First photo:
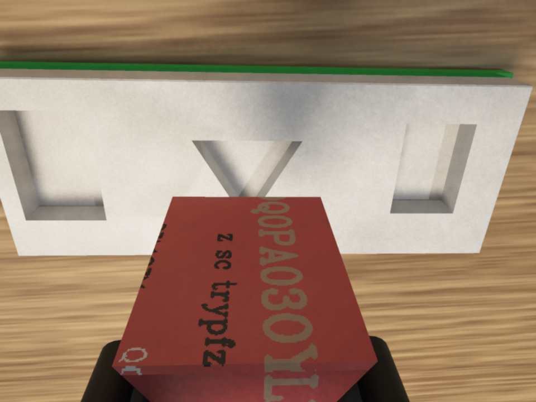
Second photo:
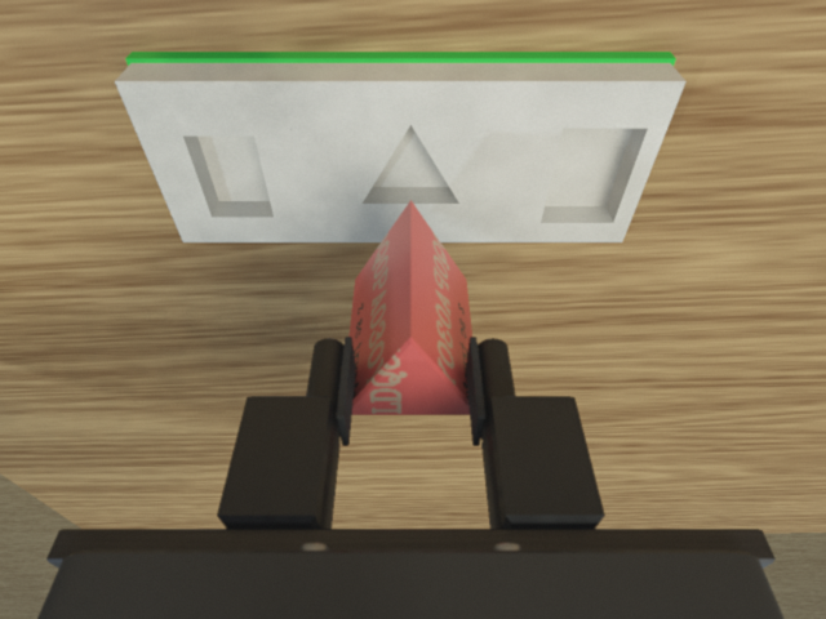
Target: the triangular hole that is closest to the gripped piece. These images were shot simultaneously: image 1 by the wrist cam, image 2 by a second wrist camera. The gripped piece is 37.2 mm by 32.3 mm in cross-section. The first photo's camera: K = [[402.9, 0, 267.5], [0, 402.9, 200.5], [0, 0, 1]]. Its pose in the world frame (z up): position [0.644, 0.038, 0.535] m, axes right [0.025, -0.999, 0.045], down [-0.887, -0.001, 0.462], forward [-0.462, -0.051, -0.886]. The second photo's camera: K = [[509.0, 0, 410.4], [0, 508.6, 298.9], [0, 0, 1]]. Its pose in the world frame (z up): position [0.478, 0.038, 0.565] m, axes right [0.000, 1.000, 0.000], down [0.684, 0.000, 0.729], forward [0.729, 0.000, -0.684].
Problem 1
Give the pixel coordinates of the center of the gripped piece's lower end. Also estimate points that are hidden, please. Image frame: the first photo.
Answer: (247, 231)
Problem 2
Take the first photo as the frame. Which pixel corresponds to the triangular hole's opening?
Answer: (247, 170)
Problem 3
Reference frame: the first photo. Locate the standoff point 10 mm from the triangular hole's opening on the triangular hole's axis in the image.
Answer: (247, 182)
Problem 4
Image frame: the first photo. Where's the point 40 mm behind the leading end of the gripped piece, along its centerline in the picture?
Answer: (247, 350)
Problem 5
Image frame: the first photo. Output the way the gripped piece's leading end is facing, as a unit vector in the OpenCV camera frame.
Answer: [-0.04, -0.47, 0.88]
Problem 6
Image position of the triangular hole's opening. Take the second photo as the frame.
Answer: (410, 179)
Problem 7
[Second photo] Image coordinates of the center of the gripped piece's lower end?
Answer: (410, 253)
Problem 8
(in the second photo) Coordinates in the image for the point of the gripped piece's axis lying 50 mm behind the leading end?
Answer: (410, 385)
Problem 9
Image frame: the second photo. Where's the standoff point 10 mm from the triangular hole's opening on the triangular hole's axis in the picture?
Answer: (410, 195)
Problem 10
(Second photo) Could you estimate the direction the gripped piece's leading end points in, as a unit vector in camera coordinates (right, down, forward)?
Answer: [0.00, -0.72, 0.69]
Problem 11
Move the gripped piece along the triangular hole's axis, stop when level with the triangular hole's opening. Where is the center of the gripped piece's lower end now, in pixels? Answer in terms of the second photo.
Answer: (410, 180)
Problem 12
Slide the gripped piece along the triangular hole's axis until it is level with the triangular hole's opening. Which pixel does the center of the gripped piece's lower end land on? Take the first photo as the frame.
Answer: (247, 169)
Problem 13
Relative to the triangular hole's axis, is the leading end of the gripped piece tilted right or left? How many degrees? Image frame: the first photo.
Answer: 0°
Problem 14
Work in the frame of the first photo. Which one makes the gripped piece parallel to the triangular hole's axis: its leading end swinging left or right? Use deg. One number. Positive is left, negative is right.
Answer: 0
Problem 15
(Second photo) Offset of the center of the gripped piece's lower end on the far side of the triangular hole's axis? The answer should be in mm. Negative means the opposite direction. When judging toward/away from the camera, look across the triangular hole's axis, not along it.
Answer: 0
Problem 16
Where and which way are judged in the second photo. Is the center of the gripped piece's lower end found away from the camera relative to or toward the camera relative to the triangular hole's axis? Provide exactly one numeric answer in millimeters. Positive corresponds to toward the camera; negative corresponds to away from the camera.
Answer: 0
